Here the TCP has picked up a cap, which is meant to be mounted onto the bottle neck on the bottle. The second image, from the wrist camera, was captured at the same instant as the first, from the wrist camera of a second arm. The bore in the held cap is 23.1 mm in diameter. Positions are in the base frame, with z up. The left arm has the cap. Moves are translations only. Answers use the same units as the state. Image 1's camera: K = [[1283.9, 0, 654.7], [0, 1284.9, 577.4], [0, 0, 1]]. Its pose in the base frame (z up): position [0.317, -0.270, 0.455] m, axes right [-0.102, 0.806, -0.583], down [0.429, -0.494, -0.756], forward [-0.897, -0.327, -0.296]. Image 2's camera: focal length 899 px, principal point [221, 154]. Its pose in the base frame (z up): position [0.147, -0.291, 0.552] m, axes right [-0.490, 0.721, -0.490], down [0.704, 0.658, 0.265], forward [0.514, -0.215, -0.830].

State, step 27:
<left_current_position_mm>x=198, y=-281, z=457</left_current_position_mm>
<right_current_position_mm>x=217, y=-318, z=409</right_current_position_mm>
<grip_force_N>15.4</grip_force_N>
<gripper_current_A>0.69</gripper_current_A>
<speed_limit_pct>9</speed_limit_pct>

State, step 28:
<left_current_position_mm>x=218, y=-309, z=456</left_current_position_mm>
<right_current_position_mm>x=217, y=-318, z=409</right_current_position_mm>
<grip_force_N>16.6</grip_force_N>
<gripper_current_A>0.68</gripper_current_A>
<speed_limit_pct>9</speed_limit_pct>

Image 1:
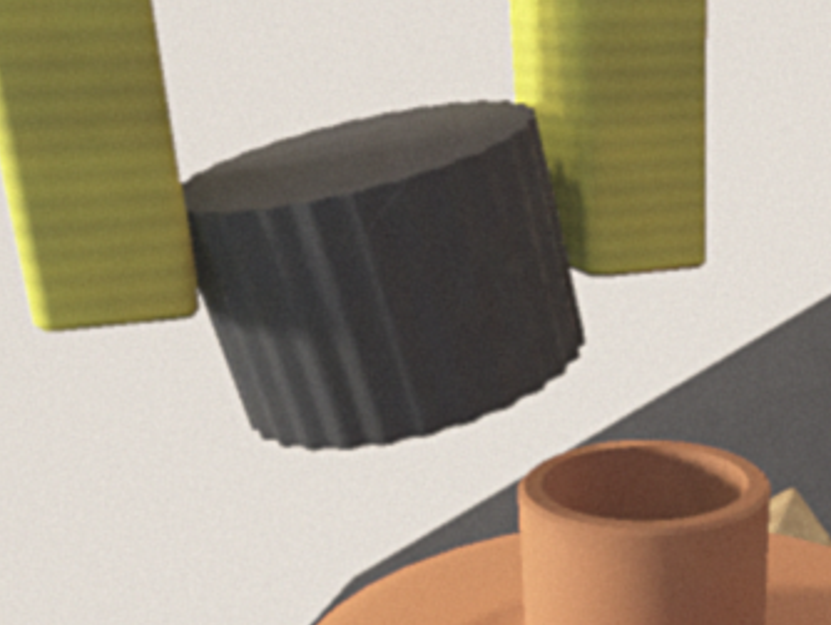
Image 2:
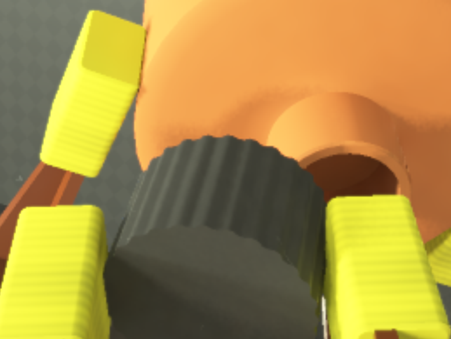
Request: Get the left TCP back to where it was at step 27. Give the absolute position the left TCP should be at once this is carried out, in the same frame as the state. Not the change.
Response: x=198, y=-281, z=457
